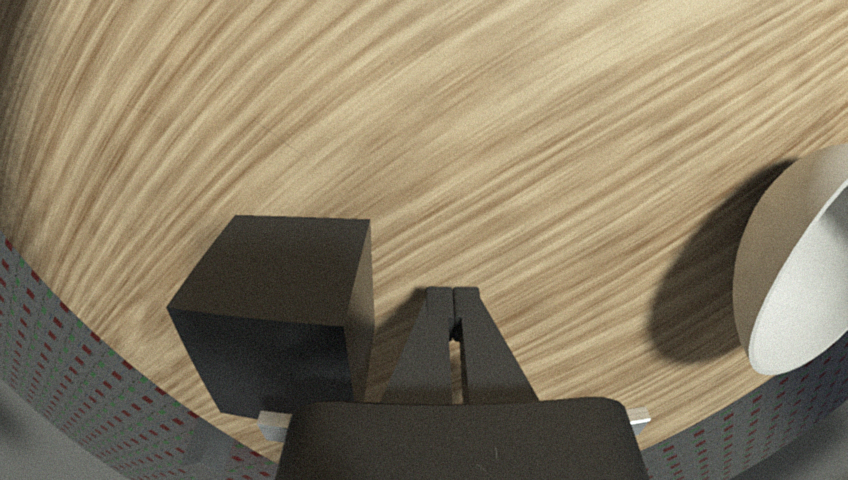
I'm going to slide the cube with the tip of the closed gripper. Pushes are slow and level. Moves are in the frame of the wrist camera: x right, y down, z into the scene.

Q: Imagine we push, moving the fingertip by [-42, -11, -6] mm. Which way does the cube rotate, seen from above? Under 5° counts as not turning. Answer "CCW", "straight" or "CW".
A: CCW
